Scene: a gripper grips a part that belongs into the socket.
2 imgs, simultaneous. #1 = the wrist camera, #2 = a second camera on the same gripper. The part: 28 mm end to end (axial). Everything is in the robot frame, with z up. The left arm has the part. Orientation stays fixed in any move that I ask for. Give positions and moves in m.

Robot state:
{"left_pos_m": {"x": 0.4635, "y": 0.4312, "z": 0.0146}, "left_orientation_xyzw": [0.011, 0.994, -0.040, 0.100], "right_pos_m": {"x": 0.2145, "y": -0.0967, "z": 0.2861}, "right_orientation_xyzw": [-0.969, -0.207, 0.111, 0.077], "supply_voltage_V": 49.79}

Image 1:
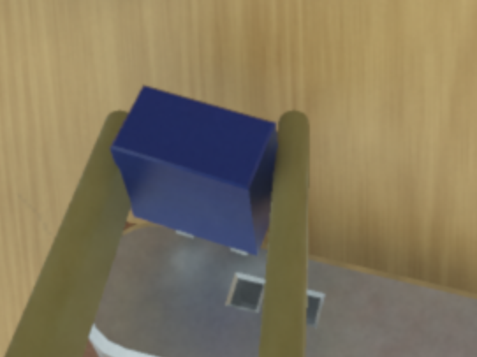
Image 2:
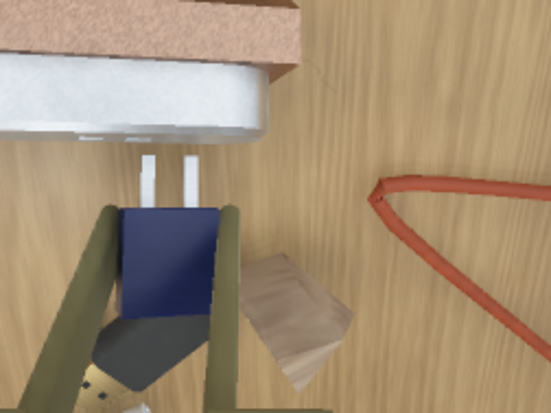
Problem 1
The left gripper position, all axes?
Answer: {"x": 0.4635, "y": 0.4312, "z": 0.0146}

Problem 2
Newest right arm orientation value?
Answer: [-0.969, -0.207, 0.111, 0.077]
